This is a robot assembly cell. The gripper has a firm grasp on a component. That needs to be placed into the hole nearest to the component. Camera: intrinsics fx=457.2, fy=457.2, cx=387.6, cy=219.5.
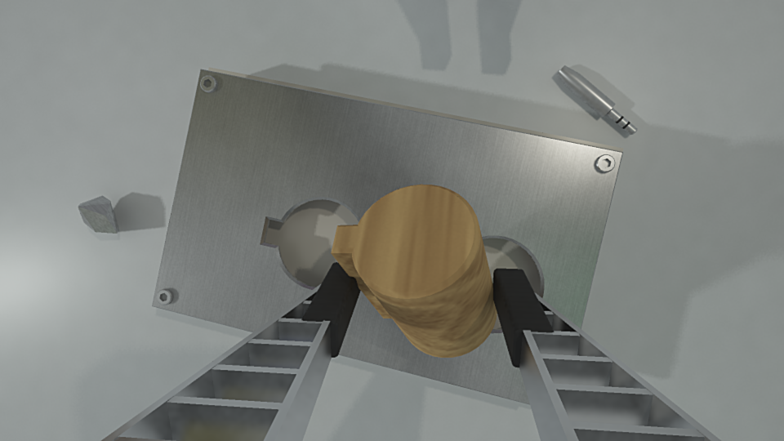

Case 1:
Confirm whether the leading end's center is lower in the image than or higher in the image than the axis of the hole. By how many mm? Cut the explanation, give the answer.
6.8 mm lower

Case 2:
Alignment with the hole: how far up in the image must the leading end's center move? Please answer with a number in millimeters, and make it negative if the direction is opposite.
+6.8

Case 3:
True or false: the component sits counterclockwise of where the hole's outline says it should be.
True.

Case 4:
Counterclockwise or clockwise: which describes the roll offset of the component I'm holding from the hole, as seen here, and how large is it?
Counterclockwise, 11.1°.

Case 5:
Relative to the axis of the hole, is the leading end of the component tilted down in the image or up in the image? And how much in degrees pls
32.4° down

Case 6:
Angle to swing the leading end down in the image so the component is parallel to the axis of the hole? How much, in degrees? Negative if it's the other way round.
-32.4

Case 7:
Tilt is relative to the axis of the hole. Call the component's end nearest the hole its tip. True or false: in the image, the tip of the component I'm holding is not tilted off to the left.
True
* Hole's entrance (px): (493, 284)
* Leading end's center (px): (447, 309)
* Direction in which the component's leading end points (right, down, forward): [0.28, 0.53, 0.80]

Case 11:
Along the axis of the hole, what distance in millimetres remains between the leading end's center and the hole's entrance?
Unclear from nearly end-on: probably 9 to 27 mm. A look from the side would settle it.
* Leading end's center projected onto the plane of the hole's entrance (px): (446, 301)
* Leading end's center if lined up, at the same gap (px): (498, 290)
